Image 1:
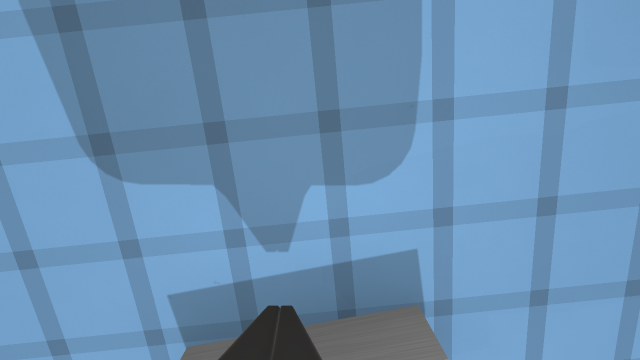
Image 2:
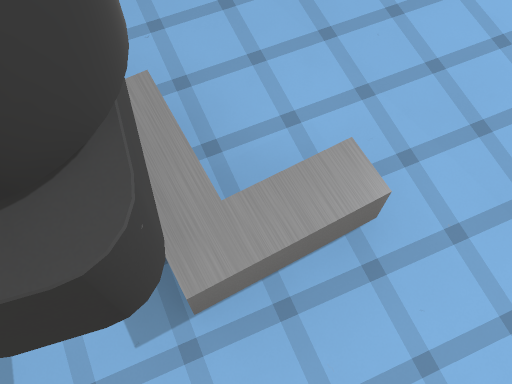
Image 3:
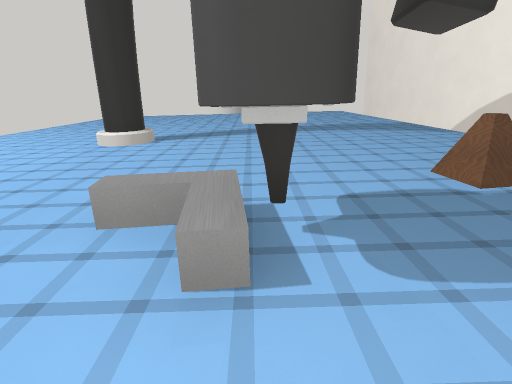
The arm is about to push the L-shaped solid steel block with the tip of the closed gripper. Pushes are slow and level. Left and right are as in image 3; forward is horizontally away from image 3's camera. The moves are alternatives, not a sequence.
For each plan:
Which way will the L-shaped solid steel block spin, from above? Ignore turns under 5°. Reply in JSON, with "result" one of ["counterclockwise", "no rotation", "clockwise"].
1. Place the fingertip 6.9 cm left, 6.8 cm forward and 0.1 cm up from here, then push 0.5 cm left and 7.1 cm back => {"result": "counterclockwise"}
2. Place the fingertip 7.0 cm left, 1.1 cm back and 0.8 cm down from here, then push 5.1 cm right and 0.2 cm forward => {"result": "counterclockwise"}
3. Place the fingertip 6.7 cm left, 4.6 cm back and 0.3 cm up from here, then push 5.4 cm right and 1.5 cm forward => {"result": "counterclockwise"}
